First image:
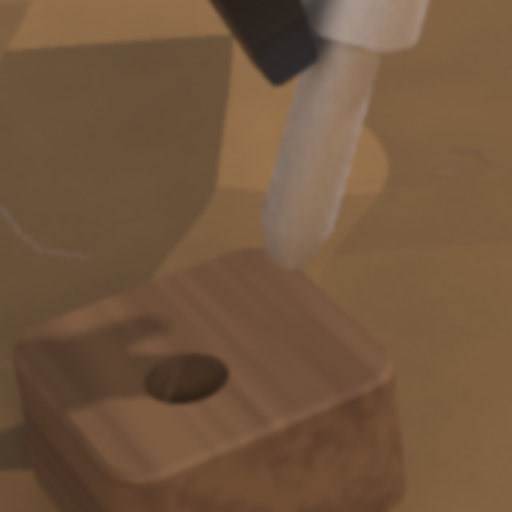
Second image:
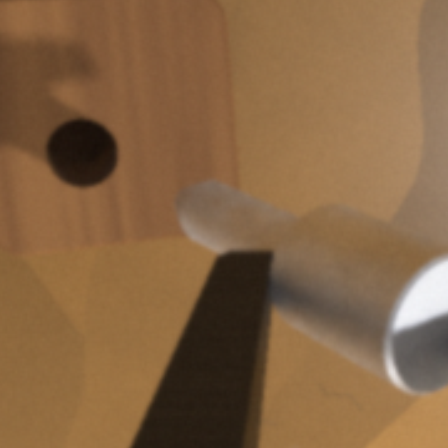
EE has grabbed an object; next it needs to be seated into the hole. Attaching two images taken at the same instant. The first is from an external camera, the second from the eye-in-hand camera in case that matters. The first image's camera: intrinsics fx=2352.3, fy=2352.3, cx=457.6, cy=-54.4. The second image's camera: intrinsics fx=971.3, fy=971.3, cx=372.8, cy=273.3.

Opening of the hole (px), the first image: (186, 378)
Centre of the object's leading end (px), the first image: (286, 260)
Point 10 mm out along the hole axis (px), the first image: (176, 308)
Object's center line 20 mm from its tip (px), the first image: (328, 107)
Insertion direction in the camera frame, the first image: [0.07, 0.90, 0.43]
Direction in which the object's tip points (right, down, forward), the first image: [-0.27, 0.93, 0.27]
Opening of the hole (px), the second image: (82, 153)
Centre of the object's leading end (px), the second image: (188, 201)
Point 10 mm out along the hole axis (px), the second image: (87, 170)
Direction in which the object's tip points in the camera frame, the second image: [-0.65, -0.30, 0.70]
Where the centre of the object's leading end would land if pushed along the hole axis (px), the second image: (173, 176)
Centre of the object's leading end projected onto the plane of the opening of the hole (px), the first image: (297, 359)
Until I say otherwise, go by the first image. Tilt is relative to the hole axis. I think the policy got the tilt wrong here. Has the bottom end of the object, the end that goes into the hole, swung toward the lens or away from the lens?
toward
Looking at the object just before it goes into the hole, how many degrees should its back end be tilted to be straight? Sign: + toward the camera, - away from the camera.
+6°
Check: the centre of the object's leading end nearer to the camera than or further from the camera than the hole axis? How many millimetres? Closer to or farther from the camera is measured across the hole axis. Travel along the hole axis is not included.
0.4 mm further
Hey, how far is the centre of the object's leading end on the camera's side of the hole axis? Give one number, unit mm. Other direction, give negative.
-0.4
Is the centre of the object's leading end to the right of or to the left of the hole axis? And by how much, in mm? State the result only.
13.5 mm right
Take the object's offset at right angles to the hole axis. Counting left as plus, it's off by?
-13.5 mm
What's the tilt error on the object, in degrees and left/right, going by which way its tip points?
21° left
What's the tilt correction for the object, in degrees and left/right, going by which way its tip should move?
21° right
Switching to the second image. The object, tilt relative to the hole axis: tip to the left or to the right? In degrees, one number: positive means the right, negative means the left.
-21
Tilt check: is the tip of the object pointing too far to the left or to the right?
left
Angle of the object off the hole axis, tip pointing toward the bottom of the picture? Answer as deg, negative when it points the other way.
-2
